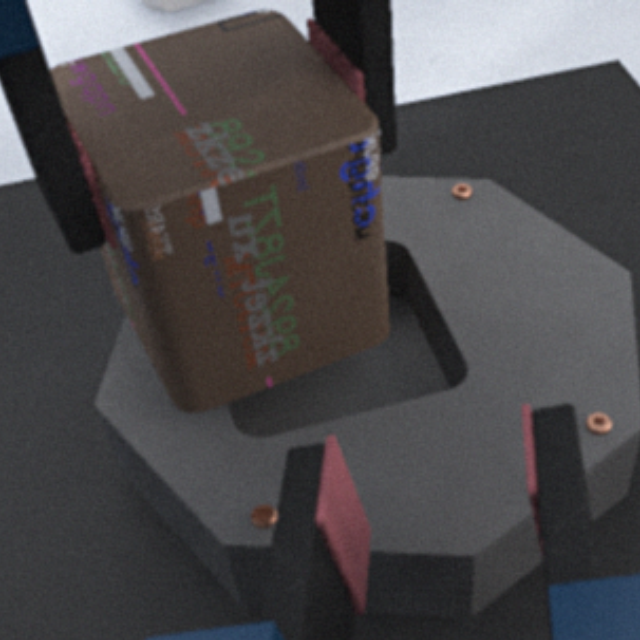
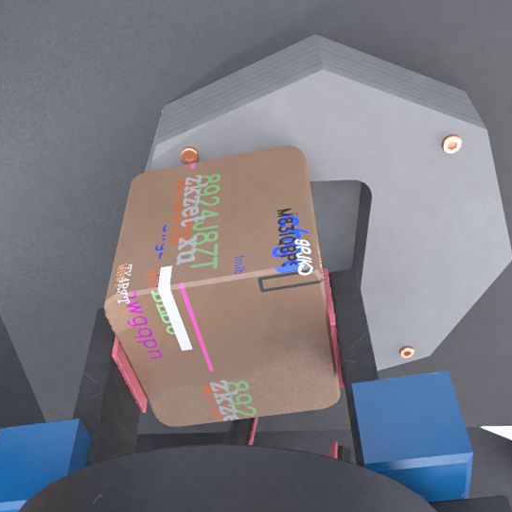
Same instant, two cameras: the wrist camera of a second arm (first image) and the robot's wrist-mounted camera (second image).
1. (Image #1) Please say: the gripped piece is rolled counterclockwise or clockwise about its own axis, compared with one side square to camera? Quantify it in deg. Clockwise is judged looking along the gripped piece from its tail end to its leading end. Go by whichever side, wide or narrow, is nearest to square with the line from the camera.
14° counterclockwise

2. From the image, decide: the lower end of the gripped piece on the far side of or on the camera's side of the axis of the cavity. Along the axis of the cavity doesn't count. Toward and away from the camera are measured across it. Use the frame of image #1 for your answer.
Far side

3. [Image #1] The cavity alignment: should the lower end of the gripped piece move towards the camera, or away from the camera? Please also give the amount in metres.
0.0081 m towards

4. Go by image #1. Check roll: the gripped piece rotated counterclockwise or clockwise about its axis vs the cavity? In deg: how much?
9° counterclockwise

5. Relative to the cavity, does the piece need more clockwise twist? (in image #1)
Yes.

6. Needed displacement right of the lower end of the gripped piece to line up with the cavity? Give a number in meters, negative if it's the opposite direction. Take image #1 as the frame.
0.0153

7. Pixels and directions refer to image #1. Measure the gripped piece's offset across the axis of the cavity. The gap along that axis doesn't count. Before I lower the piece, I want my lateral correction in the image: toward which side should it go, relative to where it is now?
The right.

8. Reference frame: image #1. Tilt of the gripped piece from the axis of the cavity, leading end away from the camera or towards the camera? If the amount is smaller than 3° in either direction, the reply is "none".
none

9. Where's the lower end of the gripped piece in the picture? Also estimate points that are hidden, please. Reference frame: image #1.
(249,309)

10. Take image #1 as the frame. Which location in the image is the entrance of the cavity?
(327,331)

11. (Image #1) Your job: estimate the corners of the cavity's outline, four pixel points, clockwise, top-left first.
(191,283), (401,235), (476,382), (240,444)

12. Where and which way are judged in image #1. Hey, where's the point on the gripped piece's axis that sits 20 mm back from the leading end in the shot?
(233,231)

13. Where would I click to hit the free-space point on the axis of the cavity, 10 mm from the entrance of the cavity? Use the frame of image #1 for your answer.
(323,294)

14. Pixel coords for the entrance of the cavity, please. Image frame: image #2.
(281,254)

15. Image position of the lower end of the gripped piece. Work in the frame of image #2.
(231,231)

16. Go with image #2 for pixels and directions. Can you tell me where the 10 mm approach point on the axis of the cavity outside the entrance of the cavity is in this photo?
(283,277)

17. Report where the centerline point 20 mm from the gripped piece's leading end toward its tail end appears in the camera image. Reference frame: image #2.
(230,277)

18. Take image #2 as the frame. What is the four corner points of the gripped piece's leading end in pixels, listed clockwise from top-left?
(129,176), (300,143), (321,279), (176,301)

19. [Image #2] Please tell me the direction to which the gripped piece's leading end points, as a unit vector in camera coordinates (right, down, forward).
[0.02, -0.72, 0.70]

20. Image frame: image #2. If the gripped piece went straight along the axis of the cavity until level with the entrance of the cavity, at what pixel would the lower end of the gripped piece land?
(231,228)

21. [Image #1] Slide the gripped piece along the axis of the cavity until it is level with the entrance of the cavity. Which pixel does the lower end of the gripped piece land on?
(250,314)
